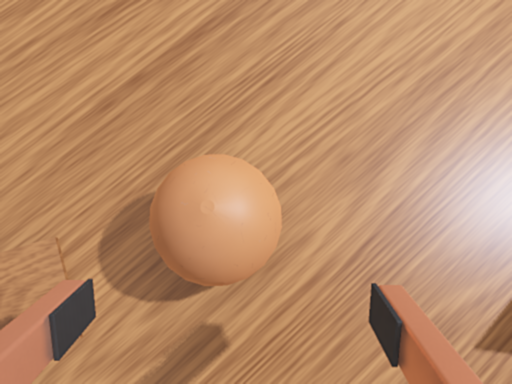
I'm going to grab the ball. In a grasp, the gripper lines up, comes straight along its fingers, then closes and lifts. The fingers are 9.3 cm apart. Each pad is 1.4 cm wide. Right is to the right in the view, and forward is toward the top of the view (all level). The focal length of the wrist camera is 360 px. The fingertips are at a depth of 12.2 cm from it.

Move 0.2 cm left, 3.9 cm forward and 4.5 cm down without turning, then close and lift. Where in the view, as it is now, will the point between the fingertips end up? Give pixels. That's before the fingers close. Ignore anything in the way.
(236, 210)

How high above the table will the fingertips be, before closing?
3.0 cm

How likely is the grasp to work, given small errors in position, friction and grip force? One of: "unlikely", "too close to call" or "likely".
likely

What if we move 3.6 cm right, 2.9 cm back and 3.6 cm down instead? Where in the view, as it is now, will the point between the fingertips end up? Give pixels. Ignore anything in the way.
(322, 368)

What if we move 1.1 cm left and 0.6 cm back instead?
(198, 317)

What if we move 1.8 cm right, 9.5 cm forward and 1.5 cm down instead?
(279, 71)

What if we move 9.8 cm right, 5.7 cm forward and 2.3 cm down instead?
(463, 160)
